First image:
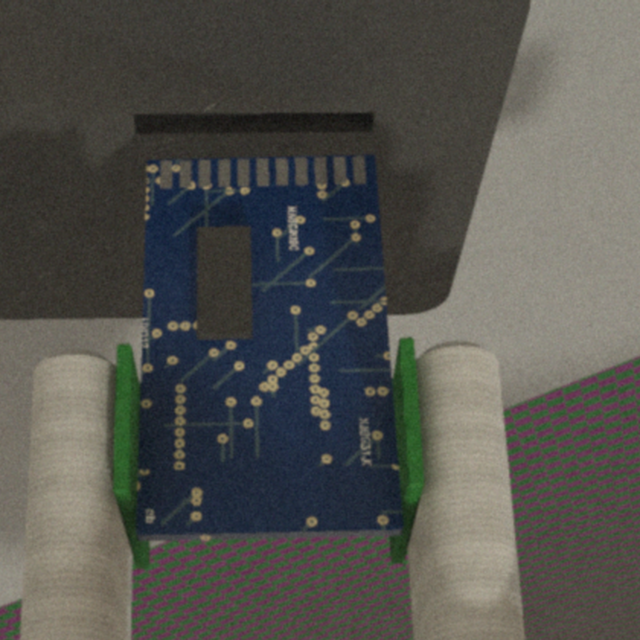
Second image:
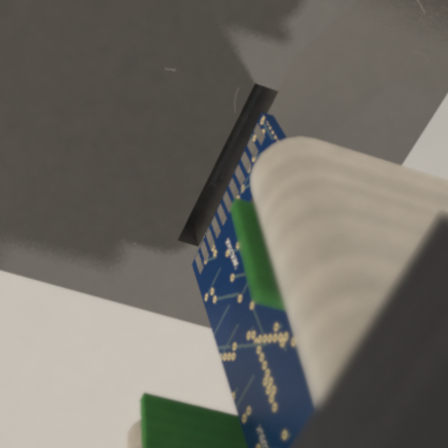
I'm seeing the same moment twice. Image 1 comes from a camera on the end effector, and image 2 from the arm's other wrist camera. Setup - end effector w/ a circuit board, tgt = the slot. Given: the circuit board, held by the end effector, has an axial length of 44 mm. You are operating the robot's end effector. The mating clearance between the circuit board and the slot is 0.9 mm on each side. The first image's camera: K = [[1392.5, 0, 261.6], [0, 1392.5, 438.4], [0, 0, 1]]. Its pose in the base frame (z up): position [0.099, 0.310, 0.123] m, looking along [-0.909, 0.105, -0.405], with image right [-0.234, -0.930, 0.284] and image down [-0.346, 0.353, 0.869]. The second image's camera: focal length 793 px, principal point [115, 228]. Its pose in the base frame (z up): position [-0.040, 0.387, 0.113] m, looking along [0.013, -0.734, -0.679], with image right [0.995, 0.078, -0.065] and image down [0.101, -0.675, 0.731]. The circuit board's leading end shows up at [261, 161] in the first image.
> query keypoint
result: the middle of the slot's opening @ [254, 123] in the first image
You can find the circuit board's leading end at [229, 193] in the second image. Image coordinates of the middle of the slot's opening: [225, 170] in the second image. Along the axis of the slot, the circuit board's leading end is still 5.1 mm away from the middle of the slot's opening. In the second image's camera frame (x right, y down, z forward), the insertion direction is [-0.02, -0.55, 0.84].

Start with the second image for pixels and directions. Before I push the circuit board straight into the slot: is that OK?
No. Swing the circuit board's back end 4° to the left and 2° nearer to the camera, pivoting on its tip. Turn it 2° clockwise, as seen from its back end. Then guide it straight in.
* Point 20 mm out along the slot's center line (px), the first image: [259, 283]
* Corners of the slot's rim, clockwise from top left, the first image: [133, 114], [375, 112], [372, 132], [135, 133]
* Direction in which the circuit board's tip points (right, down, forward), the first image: [-0.02, -0.87, 0.50]
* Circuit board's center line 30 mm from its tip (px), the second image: [296, 350]
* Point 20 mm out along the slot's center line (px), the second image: [249, 255]
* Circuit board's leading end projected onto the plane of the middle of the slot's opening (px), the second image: [224, 174]
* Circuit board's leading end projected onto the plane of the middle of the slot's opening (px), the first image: [260, 121]
